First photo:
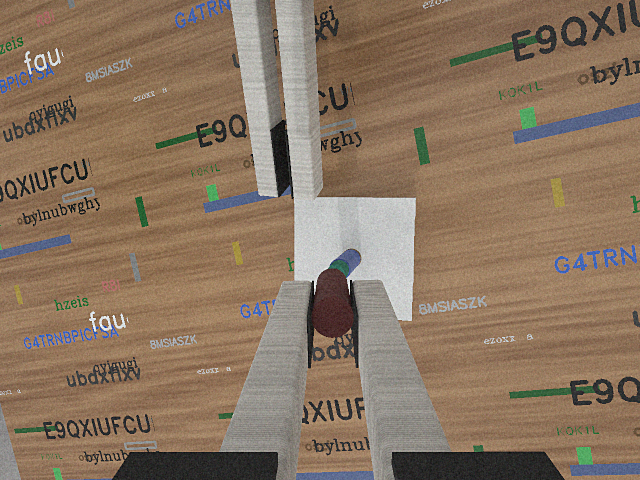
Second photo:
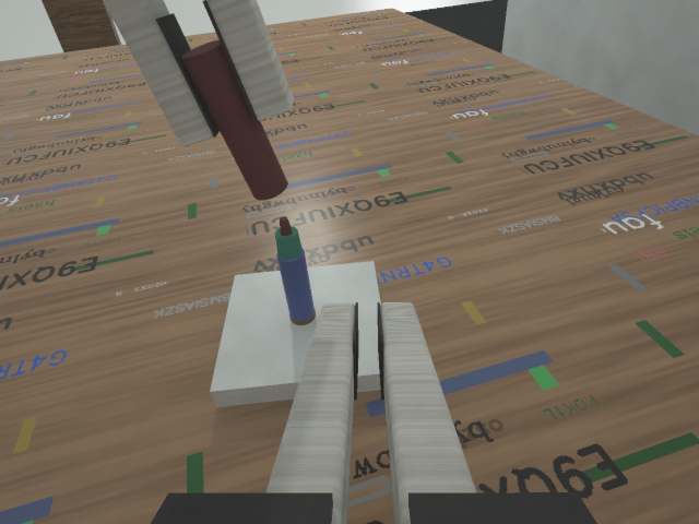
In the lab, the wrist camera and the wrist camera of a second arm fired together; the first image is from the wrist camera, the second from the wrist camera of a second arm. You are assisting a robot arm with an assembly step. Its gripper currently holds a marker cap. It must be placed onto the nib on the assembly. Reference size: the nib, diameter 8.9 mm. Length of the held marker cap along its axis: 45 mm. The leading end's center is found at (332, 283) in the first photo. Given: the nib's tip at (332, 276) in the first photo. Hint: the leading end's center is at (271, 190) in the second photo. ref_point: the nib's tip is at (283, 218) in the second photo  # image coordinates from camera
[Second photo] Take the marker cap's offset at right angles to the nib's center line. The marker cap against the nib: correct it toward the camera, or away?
toward the camera

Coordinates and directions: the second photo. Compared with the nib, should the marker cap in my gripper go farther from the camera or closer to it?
It should go closer to the camera.

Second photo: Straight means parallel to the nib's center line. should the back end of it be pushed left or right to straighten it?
right

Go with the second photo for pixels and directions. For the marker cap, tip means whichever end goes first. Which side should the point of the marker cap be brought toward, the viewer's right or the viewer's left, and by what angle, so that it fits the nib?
The viewer's left, 13°
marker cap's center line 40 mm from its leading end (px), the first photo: (332, 312)
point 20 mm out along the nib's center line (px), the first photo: (320, 287)
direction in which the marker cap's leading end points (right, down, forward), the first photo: [0.03, -0.11, 0.99]
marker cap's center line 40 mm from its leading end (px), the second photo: (212, 68)
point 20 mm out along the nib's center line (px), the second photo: (272, 164)
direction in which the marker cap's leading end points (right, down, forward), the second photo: [0.29, 0.74, 0.61]
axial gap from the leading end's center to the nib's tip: 11.0 mm
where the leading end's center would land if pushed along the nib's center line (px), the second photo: (277, 218)
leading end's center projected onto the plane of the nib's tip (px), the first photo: (337, 277)

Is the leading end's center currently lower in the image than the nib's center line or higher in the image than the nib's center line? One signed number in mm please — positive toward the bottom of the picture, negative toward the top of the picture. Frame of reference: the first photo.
+0.4
